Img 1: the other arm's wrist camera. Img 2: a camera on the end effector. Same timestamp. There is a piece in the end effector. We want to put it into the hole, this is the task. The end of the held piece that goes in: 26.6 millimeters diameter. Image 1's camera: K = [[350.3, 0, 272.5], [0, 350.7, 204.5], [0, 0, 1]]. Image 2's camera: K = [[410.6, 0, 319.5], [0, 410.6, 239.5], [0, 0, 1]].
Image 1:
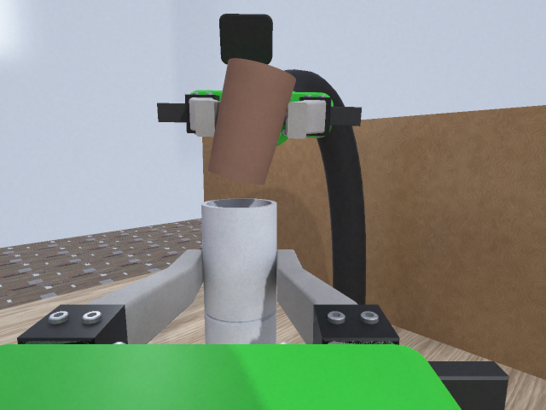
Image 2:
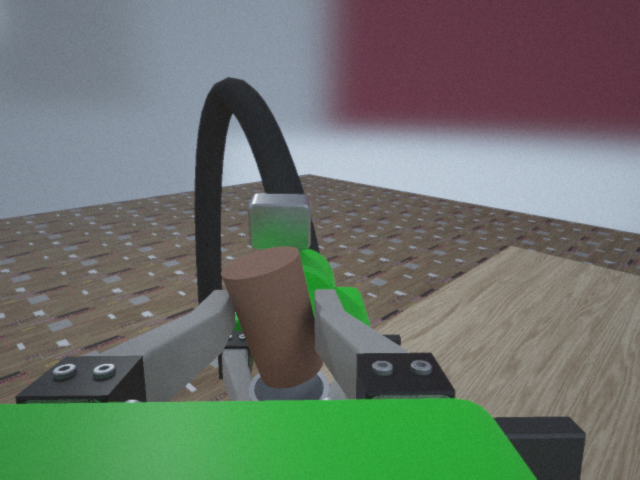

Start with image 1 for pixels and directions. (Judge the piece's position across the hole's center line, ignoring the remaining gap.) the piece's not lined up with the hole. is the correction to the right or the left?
to the right

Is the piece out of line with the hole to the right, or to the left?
left

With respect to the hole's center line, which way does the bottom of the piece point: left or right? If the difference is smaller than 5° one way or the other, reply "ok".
Left

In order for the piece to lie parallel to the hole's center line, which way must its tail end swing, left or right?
Left

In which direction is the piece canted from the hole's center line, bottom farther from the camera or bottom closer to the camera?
Farther

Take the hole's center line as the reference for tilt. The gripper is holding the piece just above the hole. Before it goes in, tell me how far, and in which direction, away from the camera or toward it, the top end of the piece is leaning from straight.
3 degrees, toward the camera

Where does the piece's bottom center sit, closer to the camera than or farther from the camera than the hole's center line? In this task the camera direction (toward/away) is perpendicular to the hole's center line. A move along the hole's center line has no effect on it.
Farther

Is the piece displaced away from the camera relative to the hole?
Yes

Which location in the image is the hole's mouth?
(239, 202)

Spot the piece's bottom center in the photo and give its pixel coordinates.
(236, 177)

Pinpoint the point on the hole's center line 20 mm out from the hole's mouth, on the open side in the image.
(238, 154)

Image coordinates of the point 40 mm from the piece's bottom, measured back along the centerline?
(259, 81)

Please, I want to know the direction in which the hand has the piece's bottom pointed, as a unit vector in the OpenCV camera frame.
[-0.25, 0.95, 0.16]

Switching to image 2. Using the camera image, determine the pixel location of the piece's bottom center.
(292, 367)

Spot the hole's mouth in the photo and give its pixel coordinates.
(289, 386)

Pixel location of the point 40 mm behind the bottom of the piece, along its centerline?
(263, 272)

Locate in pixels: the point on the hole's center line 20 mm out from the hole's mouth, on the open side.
(289, 342)

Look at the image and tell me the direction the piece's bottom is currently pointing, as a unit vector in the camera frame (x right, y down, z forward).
[0.23, 0.93, 0.29]

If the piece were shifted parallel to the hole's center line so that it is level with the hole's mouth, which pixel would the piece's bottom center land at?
(292, 390)

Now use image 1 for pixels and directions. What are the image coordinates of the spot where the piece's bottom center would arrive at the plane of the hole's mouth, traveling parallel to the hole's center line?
(236, 202)

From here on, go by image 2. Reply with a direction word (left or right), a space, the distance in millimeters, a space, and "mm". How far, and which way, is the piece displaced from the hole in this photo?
right 1.2 mm

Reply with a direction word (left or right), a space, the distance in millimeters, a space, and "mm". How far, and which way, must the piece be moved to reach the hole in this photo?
left 1.2 mm
